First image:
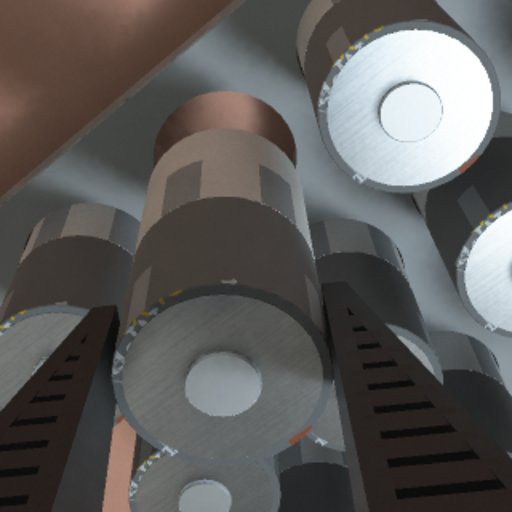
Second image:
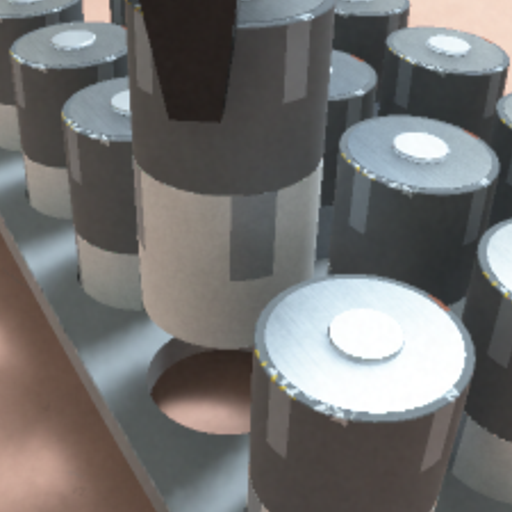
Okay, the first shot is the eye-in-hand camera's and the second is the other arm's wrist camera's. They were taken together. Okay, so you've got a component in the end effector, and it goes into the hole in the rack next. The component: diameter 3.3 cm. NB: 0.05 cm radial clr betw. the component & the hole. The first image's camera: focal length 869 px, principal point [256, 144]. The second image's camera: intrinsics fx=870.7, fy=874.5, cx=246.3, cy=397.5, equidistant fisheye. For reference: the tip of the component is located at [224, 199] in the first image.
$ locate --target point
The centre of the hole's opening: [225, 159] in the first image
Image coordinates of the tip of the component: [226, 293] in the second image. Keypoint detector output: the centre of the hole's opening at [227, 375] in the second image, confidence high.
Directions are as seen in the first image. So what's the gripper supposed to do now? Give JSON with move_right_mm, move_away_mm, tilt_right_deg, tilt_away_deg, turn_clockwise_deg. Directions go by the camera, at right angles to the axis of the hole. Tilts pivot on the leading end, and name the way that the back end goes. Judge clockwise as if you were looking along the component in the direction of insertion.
{"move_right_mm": 0.1, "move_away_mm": 0.2, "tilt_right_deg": 0, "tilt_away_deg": 0, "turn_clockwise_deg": 0}
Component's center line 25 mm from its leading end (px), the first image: [224, 258]
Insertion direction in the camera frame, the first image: [-0.03, -0.38, 0.92]
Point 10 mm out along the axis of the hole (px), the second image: [227, 339]
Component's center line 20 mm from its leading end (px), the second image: [227, 206]
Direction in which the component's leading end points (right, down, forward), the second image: [-0.02, 0.70, 0.71]
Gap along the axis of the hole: 22.0 mm
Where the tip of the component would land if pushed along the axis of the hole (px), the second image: [226, 375]
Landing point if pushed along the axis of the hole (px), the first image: [224, 158]
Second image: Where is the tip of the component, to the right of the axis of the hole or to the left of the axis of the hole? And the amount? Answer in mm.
0.2 mm left
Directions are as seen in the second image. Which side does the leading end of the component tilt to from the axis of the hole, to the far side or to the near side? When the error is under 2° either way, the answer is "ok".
ok
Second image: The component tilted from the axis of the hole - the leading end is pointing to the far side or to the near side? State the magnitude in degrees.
0°
